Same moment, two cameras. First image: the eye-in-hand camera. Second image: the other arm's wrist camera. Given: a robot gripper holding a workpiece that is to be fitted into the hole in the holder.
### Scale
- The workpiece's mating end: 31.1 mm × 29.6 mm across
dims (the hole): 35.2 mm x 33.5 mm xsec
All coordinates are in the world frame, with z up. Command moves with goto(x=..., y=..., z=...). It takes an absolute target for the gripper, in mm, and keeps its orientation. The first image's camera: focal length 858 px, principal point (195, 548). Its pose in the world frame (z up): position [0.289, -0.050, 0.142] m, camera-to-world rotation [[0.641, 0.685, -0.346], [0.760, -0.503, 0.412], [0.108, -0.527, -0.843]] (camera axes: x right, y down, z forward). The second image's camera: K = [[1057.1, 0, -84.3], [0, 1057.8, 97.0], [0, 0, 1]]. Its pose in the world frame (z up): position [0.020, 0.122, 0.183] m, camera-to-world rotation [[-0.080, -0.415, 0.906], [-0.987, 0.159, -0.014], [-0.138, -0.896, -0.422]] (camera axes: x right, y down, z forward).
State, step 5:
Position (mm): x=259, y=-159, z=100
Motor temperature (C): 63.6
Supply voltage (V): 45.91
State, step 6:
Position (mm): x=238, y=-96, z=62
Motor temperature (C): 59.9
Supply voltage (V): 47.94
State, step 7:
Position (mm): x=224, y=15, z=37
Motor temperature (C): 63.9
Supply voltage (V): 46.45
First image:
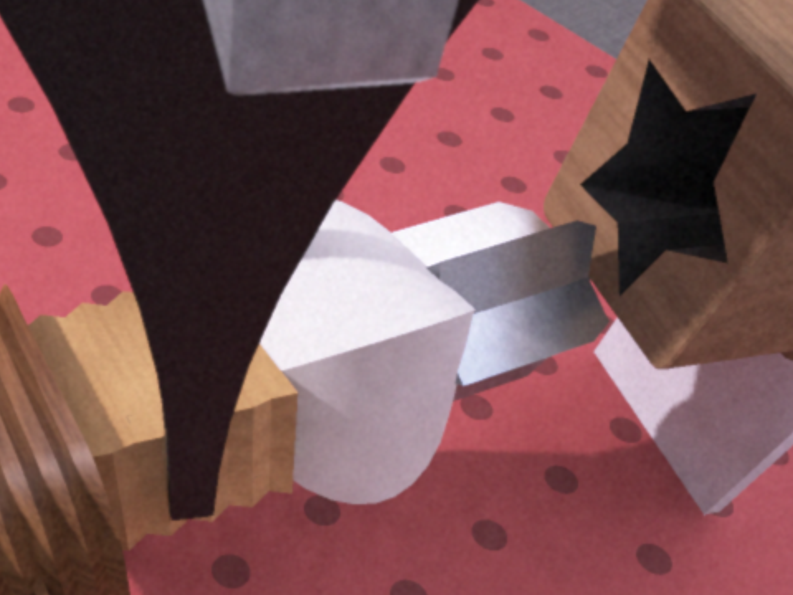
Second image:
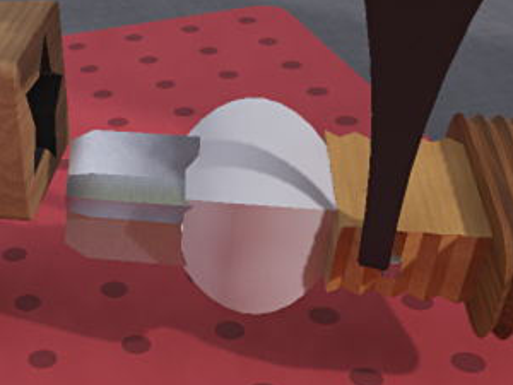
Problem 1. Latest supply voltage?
46.45 V

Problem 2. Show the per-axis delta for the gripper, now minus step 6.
x=-14, y=111, z=-25

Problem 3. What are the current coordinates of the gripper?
x=224, y=15, z=37
